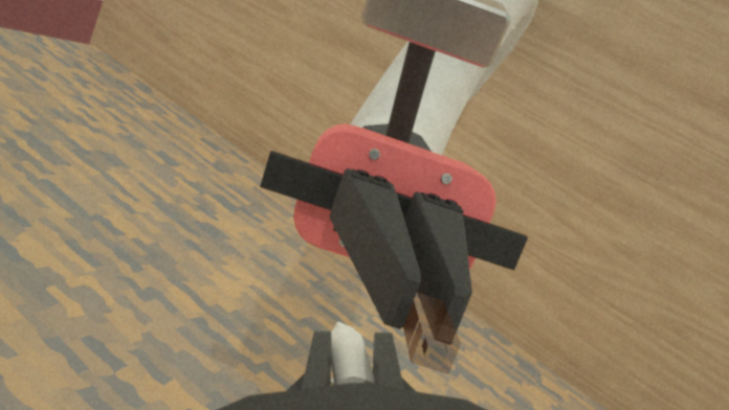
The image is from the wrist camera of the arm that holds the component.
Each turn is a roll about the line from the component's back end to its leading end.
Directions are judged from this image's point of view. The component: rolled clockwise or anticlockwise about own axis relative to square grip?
Clockwise
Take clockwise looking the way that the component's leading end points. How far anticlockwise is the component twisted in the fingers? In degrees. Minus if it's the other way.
-25
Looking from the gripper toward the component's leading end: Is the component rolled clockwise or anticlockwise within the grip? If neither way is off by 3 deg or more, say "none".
Clockwise
